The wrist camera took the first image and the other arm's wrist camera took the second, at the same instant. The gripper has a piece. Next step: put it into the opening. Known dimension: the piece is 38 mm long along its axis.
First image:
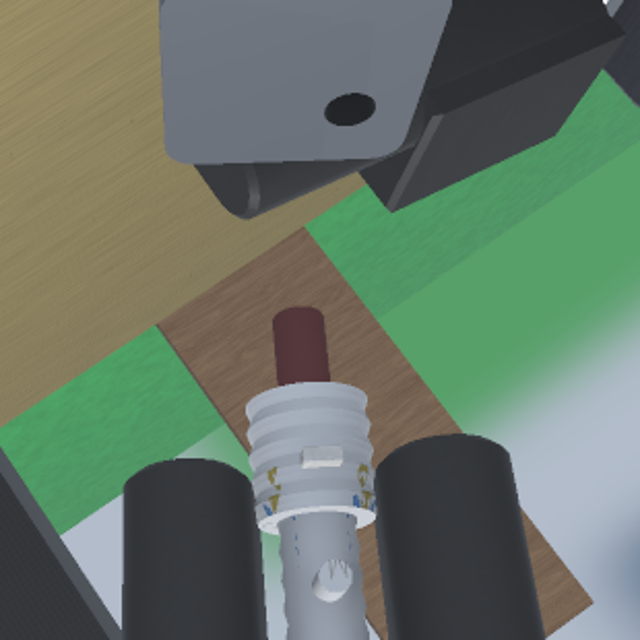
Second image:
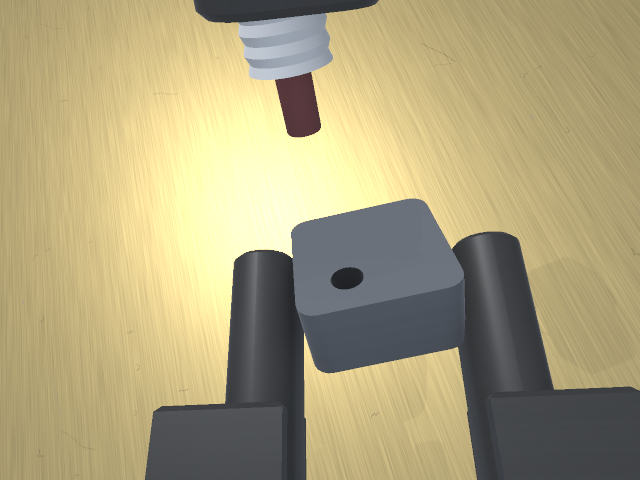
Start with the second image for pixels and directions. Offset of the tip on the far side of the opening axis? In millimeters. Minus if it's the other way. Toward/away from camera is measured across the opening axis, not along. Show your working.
The second image: tip at (304, 130), opening at (347, 278)
The first image: tip at (297, 317), opening at (349, 110)
Let g be the gap along the axis, d the offset away from the second image's camera, and s the offset to the right in the second image
s ≈ -1.6 mm
In the second image it looks 26.2 mm out along the axis: 0.76 g + 0.64 d + 0.01 s = 26.2
In the first image it looks -8.7 mm across the axis (right is positive): -0.98 d + 0.22 s = -8.7
Solving: g = 27.3 mm, d = 8.5 mm
Final answer: 8.5
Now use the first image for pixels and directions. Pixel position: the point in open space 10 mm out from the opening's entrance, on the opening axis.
(358, 179)
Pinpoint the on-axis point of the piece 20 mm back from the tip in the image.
(313, 482)
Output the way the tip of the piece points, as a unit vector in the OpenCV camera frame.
[-0.05, -0.94, 0.34]
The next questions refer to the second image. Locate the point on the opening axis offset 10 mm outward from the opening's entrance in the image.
(337, 235)
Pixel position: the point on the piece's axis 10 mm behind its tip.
(292, 71)
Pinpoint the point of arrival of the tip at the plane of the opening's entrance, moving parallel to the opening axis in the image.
(333, 253)
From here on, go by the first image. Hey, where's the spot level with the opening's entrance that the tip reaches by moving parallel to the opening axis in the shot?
(279, 121)
